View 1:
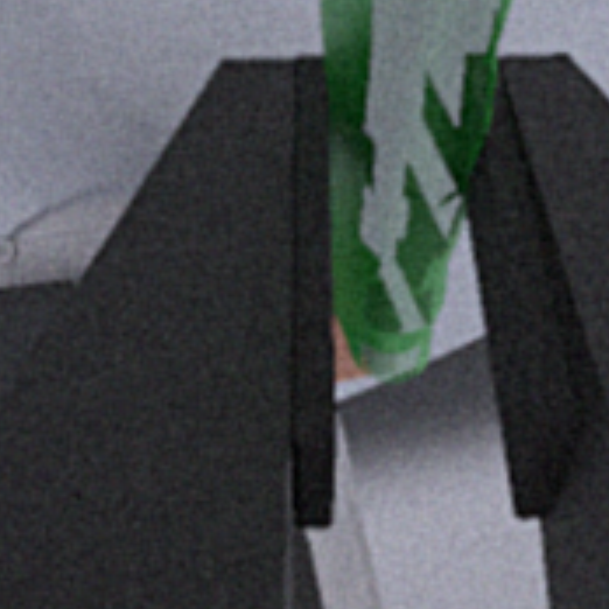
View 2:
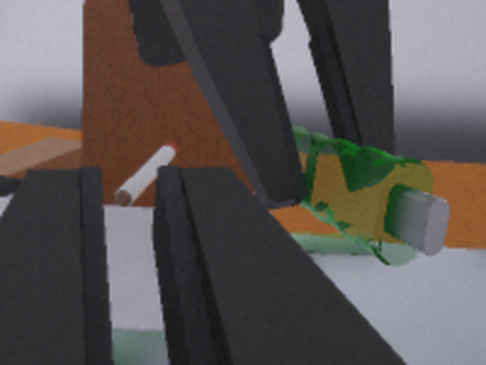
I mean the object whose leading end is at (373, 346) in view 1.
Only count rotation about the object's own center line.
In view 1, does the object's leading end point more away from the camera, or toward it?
away

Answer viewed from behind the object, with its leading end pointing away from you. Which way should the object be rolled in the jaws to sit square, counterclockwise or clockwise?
clockwise

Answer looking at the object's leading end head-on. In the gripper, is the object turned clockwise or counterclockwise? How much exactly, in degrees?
19 degrees clockwise

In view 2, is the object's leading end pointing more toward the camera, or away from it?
toward
